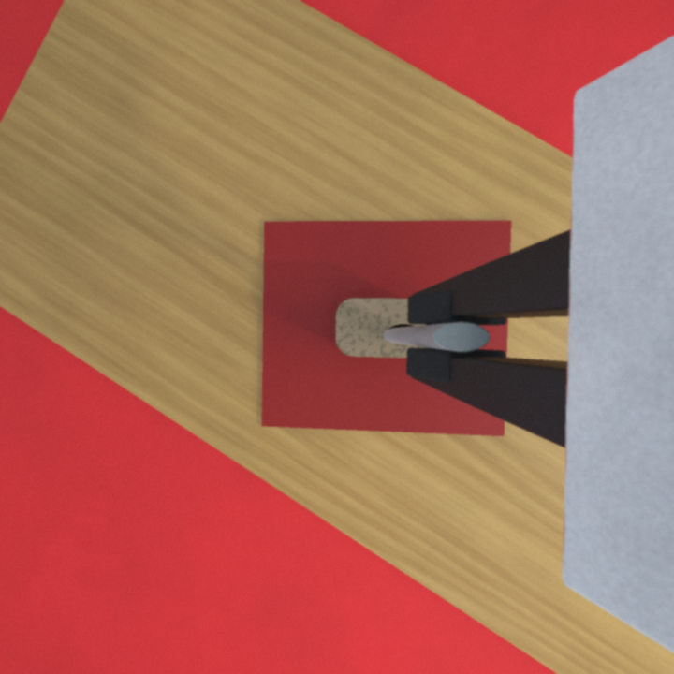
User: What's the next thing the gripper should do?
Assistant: Tilt the gripped insert's tail end 6° to the left, pivoting on its leading end. Move the gripped insert 0.32 cm to the right and 0.08 cm toward the top of the picture. Then push it straight in.

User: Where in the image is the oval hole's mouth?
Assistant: x=404, y=333

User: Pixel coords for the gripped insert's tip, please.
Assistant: x=398, y=335

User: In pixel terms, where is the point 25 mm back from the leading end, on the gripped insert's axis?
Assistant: x=410, y=335

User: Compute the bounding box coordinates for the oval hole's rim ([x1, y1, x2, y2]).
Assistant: [387, 323, 420, 342]

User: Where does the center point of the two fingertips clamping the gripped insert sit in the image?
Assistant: x=434, y=336

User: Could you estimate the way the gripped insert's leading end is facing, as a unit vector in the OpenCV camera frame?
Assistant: [-0.03, -0.01, 1.00]

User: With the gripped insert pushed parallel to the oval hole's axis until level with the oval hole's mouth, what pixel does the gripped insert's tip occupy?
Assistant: x=397, y=335

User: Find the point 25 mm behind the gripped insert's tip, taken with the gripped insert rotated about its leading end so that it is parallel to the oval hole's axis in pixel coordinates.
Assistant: x=402, y=337

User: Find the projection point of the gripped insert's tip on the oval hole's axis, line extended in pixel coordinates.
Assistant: x=405, y=333
